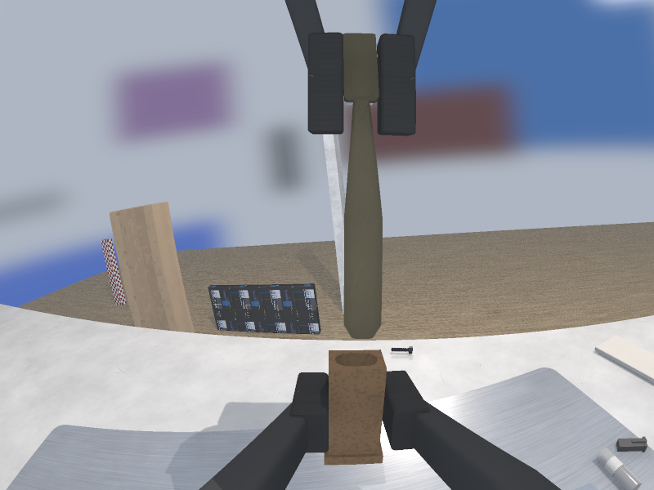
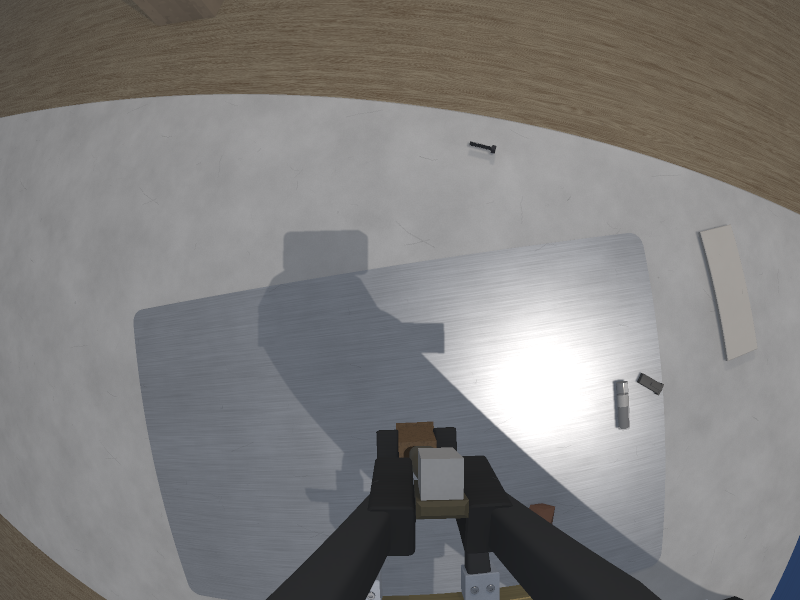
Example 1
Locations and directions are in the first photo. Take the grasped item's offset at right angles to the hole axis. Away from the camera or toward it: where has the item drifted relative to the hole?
Away from it
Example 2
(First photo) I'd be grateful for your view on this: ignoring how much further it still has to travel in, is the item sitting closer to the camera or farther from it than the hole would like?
farther
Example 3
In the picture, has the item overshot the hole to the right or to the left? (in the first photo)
It has overshot to the right.
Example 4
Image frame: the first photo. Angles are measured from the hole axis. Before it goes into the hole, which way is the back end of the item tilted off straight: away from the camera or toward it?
The back end is tilted 8° away from the camera.
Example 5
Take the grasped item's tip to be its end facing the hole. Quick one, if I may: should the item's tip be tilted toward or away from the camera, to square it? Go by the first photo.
Away
